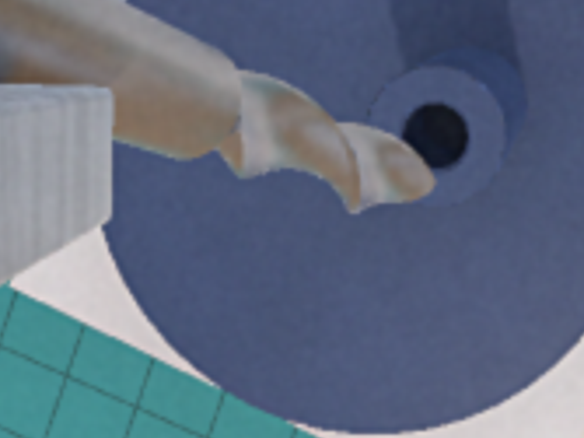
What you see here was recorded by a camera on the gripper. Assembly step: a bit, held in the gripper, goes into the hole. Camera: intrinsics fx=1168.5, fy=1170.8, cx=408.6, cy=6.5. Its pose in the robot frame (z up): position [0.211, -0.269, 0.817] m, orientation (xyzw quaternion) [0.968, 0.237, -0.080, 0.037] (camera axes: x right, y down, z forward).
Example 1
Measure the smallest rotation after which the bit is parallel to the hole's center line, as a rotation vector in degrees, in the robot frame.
[11, 20, 0]

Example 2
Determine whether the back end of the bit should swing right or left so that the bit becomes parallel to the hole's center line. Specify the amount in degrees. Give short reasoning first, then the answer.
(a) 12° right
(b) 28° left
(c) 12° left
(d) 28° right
Leading end at (397, 184)
50 mm back along its center line: (205, 107)
If it were straight, that would be at (300, 281)
The difference has a component of 106.1 px left
At about 9.99 px/mm, that's 106.1 / 9.99 = 10.6 mm
Its back end leans asin(10.6 / 50) = 12° that way, so its leading end points right
=> a

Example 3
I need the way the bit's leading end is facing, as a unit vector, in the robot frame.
[0.33, -0.18, -0.93]

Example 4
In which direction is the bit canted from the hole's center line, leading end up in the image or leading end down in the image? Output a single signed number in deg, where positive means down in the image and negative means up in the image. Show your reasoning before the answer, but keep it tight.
Leading end at (397, 184)
50 mm back along its center line: (205, 107)
If it were straight, that would be at (300, 281)
The difference has a component of 162.6 px up in the image
At about 10.34 px/mm, that's 162.6 / 10.34 = 15.7 mm
Its back end leans asin(15.7 / 50) = 18° that way, so its leading end points down in the image
=> +18

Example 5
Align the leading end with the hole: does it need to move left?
Yes

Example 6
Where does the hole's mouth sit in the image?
(434, 136)

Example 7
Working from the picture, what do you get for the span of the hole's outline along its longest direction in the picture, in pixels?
67

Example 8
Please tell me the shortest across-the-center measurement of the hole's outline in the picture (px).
65

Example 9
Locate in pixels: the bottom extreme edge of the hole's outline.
(434, 169)

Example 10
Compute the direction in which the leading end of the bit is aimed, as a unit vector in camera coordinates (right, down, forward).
[0.37, 0.29, 0.88]

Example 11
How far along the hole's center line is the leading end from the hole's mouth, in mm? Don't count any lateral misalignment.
Hard to tell when looking along the axis: probably 43 to 64 mm. A look from the side would settle it.

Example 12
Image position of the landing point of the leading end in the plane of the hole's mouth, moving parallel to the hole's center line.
(445, 136)
